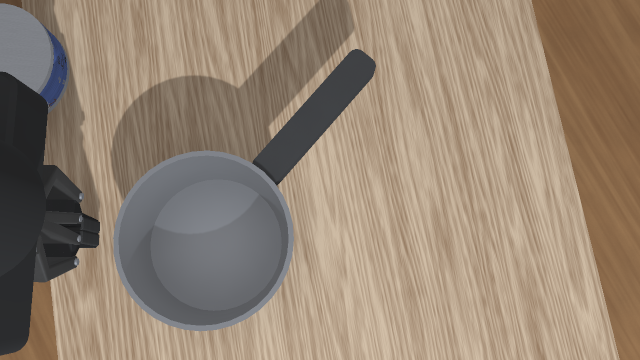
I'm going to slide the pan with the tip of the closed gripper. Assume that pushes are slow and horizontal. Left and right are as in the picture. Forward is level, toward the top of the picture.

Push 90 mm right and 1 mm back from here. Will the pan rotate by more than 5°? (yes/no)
no
